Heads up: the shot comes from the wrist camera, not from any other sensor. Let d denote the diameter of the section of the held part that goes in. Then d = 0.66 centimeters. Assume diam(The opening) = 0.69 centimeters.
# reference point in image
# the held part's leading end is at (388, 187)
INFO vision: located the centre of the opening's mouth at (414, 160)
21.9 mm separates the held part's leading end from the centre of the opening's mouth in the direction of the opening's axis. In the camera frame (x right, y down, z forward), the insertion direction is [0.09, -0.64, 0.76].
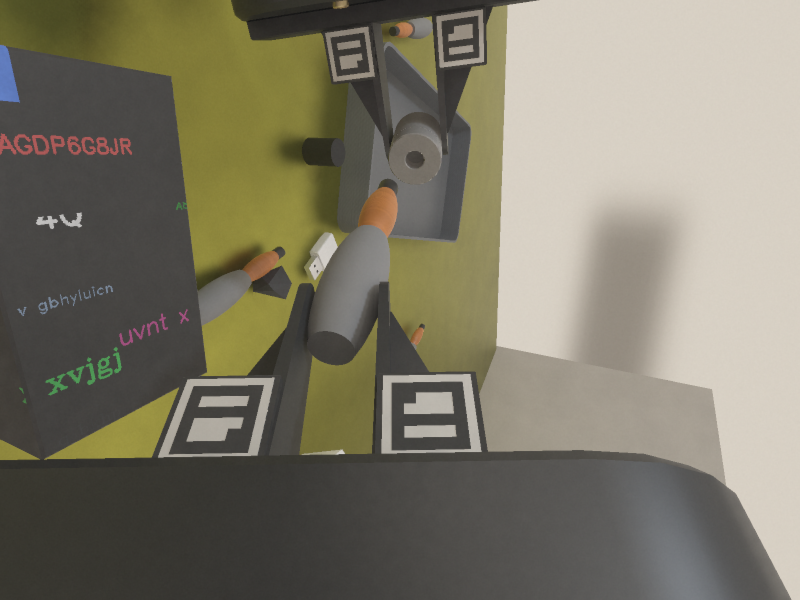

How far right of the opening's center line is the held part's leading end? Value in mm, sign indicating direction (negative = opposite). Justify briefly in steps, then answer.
Tip at (388, 187), opening at (414, 160)
Gap along the axis ≈ 21.9 mm
Pushed straight in, it lands at (395, 161)
Its miss has a component of 18.8 px left
Scale that way ≈ 2.68 px/mm
Offset = 18.8 / 2.68 = 7.0 mm
So: -7.0

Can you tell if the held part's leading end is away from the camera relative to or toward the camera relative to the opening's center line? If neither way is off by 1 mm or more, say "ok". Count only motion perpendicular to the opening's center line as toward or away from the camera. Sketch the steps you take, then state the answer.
Tip at (388, 187), opening at (414, 160)
Gap along the axis ≈ 21.9 mm
Pushed straight in, it lands at (395, 161)
Its miss has a component of 5.0 px away from the camera
Scale that way ≈ 2.58 px/mm
Offset = 5.0 / 2.58 = 1.9 mm
So: away

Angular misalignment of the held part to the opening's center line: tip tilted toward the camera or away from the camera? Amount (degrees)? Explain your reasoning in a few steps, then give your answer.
If it were straight, the held part would be seen about 27° from end-on
It's seen about 28° from end-on
Its tail end leans 28 - 27 = 1° away from the camera, so its tip points toward the camera
So: toward, 1 degree

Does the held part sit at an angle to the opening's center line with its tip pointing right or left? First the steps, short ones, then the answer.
Tip at (388, 187)
50 mm back along its center line: (356, 277)
If it were straight, that would be at (366, 277)
The difference has a component of 9.6 px left
At about 3.99 px/mm, that's 9.6 / 3.99 = 2.4 mm
Its tail end leans asin(2.4 / 50) = 3° that way, so its tip points right
So: right
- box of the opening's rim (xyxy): [405, 151, 423, 169]
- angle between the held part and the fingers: 10 degrees
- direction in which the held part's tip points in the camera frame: [0.14, -0.64, 0.75]
